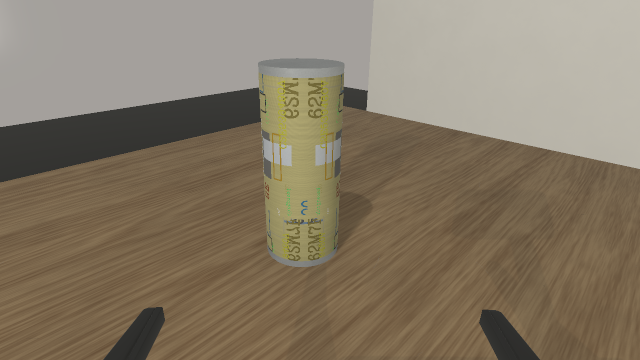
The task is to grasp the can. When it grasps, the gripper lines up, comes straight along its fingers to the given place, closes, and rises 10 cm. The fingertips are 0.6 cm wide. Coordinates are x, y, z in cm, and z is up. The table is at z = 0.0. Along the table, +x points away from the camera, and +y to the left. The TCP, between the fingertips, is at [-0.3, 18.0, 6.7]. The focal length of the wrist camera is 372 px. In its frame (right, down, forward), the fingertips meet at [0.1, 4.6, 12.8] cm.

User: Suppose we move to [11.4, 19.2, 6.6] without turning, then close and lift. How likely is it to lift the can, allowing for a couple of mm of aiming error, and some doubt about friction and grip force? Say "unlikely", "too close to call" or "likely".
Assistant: unlikely

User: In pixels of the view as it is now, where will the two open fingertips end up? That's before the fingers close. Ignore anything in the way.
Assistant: [215, 177] and [388, 179]

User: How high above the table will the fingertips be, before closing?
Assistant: 6.6 cm

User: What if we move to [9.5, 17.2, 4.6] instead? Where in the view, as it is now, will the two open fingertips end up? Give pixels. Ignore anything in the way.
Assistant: [243, 221] and [422, 223]

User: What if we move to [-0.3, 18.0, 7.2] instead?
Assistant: [162, 302] and [482, 305]
